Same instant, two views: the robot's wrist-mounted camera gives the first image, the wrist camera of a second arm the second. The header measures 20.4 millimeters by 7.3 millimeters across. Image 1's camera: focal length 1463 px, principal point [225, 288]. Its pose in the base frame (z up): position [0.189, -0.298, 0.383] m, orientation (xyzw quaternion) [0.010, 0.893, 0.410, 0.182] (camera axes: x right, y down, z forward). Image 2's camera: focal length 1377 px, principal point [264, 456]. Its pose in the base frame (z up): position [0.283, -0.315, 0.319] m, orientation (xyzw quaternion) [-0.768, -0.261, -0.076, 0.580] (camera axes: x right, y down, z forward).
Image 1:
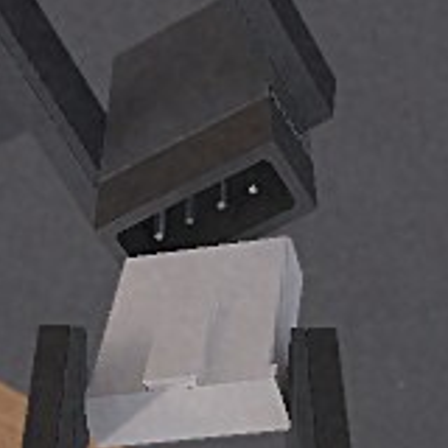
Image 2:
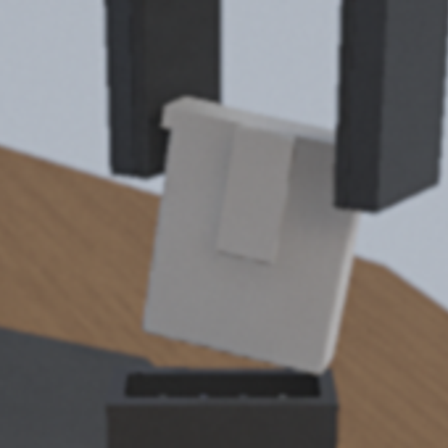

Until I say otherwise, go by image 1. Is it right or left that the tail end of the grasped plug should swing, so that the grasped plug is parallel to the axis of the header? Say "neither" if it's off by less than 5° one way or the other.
right

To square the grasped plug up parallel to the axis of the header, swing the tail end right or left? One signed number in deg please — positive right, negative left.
7.8

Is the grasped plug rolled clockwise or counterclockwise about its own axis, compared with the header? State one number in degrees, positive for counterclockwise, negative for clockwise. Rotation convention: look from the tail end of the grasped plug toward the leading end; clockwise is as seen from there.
-15.2

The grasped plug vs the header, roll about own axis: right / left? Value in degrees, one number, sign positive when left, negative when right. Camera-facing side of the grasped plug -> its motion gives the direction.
-15.2

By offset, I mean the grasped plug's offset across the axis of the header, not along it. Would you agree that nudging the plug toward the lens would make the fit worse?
No

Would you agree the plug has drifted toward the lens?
No

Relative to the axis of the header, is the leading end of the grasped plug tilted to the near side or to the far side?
near side

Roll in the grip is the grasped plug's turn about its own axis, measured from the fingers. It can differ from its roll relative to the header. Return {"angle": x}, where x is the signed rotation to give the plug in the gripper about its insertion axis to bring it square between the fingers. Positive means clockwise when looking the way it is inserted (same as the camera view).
{"angle": 16.8}
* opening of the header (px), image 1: [205, 220]
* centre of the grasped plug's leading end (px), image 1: [214, 268]
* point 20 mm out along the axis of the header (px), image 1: [205, 325]
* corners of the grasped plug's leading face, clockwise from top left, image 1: [124, 257], [290, 234], [304, 279], [141, 300]
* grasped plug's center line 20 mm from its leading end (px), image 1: [188, 388]
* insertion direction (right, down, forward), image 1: [-0.01, -0.58, 0.81]
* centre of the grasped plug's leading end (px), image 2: [237, 345]
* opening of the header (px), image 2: [222, 384]
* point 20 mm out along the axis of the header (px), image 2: [223, 196]
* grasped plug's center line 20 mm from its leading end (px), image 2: [270, 161]
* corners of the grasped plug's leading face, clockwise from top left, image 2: [140, 332], [159, 315], [332, 357], [320, 376]
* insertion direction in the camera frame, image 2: [-0.01, 0.91, 0.41]
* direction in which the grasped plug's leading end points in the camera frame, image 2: [-0.17, 0.90, 0.40]
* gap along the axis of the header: 3 mm
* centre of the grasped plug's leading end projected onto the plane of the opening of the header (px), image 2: [237, 369]
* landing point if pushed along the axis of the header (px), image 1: [213, 254]

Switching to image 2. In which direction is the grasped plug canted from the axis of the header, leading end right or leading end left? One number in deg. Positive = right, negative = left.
-9.1

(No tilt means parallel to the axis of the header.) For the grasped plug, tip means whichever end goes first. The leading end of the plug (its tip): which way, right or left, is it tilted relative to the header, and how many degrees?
Left, 9.1°
